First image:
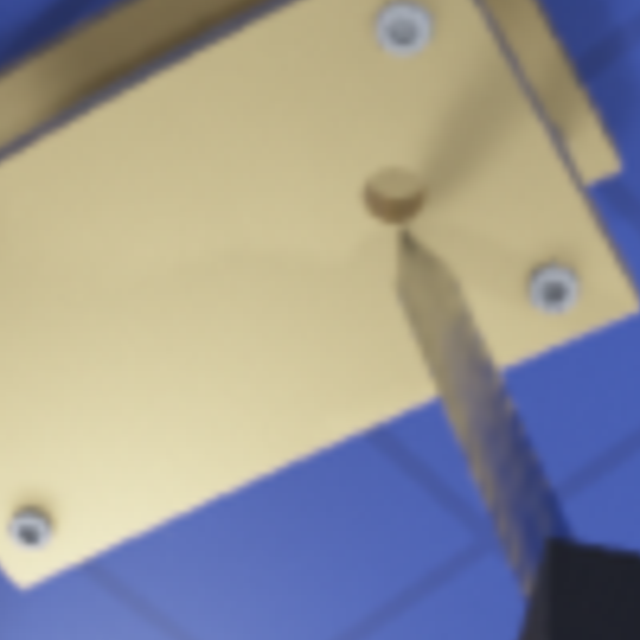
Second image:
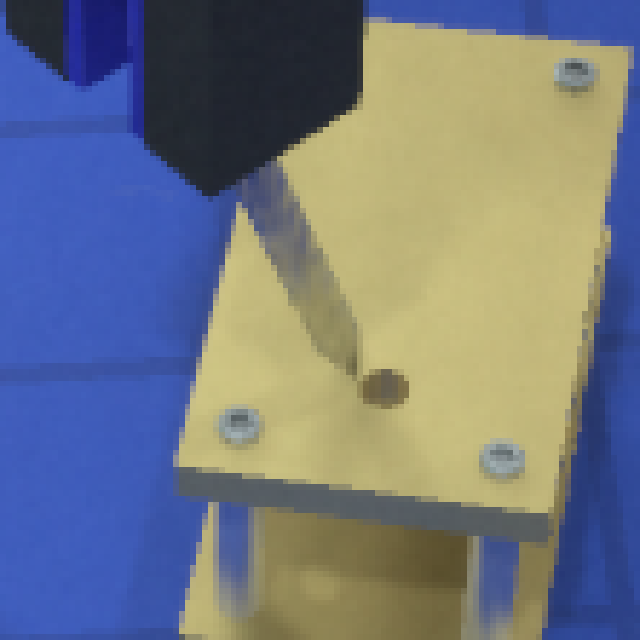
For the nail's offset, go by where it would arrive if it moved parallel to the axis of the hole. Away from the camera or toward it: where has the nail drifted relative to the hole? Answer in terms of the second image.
Away from it
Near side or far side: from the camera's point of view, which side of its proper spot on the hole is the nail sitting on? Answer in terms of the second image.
Far side
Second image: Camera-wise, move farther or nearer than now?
Nearer
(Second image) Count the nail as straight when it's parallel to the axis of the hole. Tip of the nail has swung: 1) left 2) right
2
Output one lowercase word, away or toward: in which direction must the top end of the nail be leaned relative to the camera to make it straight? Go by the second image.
away
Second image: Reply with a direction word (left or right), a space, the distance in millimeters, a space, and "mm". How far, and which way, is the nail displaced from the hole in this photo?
left 2.9 mm
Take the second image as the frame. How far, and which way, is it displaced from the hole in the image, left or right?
2.9 mm left
